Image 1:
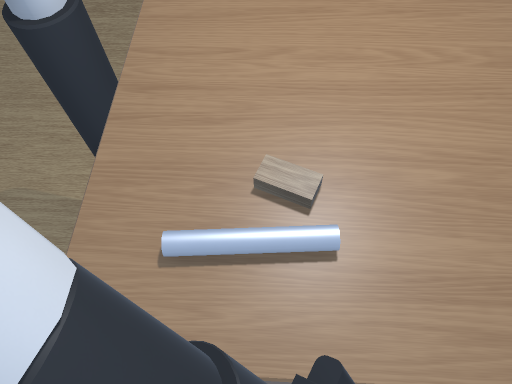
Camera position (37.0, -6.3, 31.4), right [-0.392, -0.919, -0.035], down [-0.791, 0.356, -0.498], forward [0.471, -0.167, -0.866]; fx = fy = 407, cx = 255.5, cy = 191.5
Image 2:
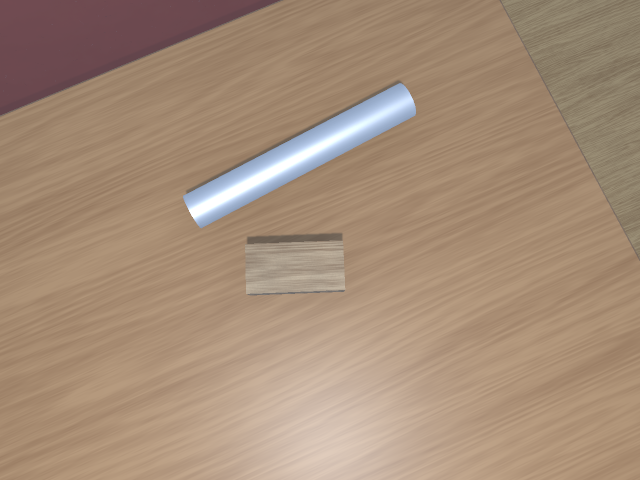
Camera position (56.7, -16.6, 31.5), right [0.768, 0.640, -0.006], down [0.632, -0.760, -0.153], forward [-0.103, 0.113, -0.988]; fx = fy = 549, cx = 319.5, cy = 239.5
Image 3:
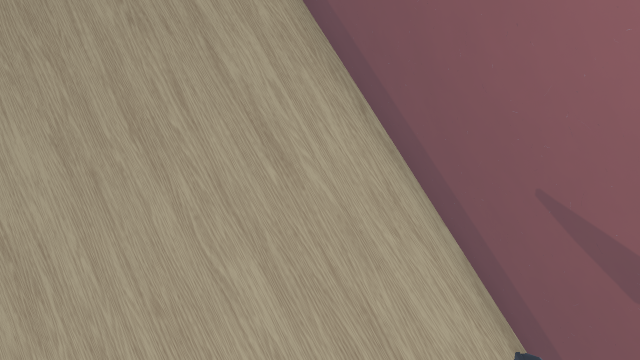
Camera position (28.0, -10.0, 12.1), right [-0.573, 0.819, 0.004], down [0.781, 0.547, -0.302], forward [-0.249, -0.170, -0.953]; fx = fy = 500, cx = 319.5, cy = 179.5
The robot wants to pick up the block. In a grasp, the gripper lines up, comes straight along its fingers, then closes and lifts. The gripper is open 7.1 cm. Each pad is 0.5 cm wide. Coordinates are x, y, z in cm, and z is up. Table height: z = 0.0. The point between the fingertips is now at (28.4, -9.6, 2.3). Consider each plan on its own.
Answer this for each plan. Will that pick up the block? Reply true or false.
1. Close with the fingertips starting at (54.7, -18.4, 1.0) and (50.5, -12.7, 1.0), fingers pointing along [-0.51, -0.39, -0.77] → true
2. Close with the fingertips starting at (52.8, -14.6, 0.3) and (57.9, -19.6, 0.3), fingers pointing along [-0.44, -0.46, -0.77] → false
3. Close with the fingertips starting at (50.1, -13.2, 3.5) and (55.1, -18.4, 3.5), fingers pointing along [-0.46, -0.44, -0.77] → false
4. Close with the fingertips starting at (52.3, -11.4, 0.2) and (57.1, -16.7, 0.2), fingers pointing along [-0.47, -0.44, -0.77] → true
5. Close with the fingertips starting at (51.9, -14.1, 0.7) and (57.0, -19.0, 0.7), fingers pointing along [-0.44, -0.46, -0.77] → true
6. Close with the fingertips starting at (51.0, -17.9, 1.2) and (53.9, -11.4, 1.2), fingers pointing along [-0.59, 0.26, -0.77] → false
